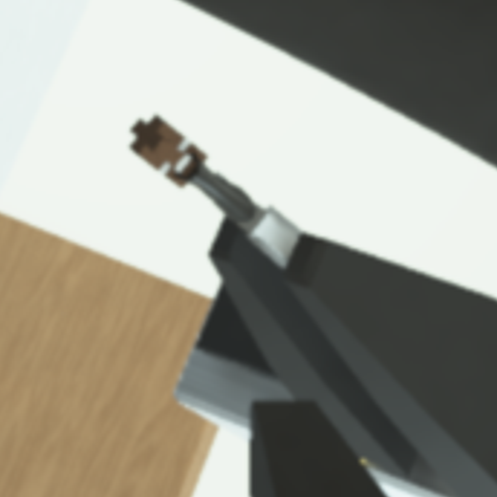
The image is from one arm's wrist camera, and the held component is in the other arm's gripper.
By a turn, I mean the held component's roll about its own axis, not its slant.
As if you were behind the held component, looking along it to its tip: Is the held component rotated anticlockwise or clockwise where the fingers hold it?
anticlockwise

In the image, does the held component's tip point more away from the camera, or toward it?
toward
